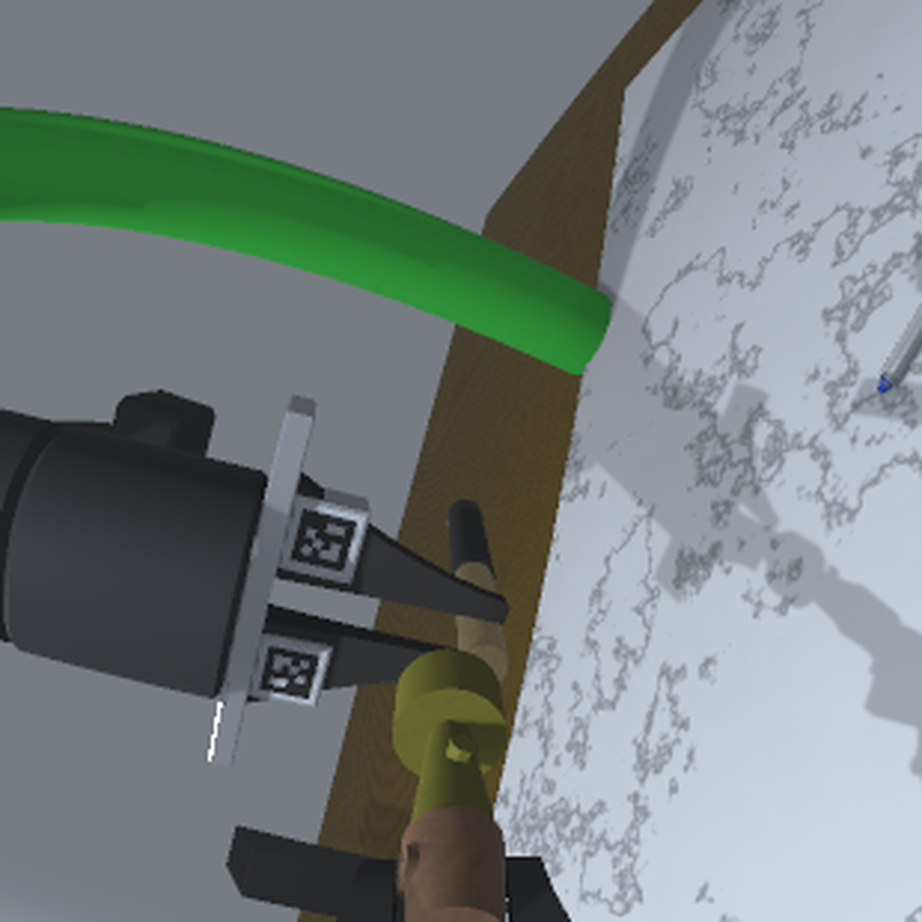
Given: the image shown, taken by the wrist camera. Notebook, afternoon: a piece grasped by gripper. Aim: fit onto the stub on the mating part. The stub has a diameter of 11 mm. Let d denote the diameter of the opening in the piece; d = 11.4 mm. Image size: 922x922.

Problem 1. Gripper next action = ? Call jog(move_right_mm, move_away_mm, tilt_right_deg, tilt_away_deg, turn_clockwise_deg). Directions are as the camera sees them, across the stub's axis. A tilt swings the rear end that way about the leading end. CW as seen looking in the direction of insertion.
jog(8.1, 0.1, 0, -1, 0)
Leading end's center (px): (448, 694)
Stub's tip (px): (484, 668)
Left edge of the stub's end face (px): (463, 670)
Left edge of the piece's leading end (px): (397, 698)
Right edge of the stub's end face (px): (506, 666)
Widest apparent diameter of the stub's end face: 43 px
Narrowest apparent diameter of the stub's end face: 38 px
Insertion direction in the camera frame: [0.00, -0.30, 0.96]
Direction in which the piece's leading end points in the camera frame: [0.00, -0.32, 0.95]
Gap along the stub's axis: 11 mm
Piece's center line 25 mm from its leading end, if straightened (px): (450, 761)
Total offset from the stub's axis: 8 mm
